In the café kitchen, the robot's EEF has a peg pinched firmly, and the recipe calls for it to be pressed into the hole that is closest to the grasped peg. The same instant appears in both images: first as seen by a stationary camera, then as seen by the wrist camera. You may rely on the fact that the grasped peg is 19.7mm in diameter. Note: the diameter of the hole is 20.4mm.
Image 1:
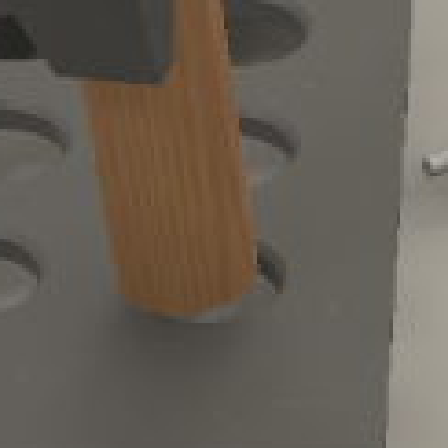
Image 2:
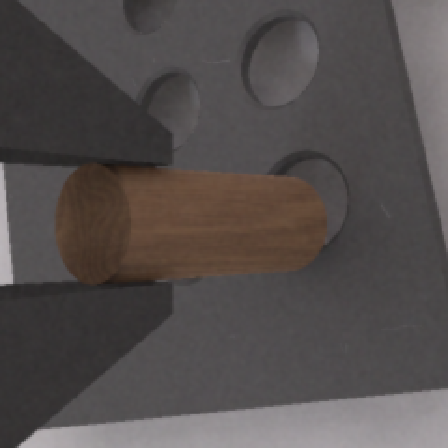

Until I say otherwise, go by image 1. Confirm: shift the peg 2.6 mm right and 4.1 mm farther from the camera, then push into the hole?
No. Swing the peg's back end 5.5° right and 2.8° farther from the camera, pivoting on its tip. Then make that move, and push it straight in.
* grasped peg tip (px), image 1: (186, 270)
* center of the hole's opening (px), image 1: (205, 275)
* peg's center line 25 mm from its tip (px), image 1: (162, 118)
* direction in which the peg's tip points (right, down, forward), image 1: [0.09, 0.68, 0.72]
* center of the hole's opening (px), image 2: (301, 203)
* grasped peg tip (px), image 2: (286, 224)
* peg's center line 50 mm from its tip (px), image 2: (103, 224)
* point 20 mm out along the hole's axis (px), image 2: (246, 192)
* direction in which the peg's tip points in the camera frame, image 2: [0.74, 0.00, 0.67]
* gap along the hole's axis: 3.7 mm
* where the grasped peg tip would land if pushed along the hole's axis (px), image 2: (296, 225)
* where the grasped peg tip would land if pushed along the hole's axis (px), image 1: (187, 293)
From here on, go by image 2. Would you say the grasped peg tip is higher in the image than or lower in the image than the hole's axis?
lower
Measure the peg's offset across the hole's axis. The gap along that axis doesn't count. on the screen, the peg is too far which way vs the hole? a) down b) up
a
